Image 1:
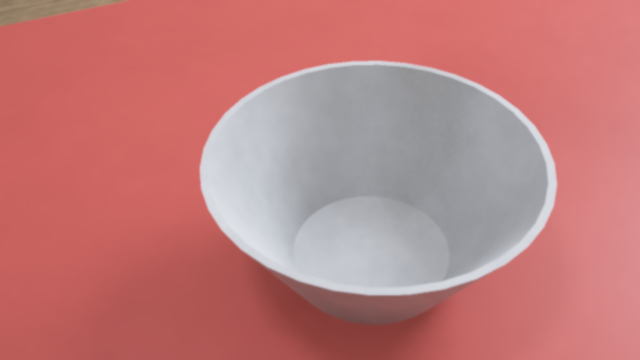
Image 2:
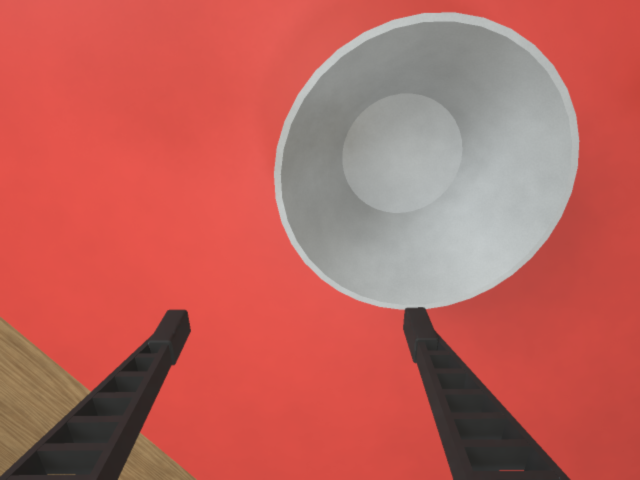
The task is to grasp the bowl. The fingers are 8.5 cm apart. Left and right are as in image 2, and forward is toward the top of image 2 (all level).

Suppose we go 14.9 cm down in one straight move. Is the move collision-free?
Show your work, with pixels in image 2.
Path of the gripper's tip: [296, 319] to [306, 199]
Height above the table: 13.9 cm to -1.0 cm
After 12.7 cm, a finger hits the bowl at [369, 217].
Answer: No.
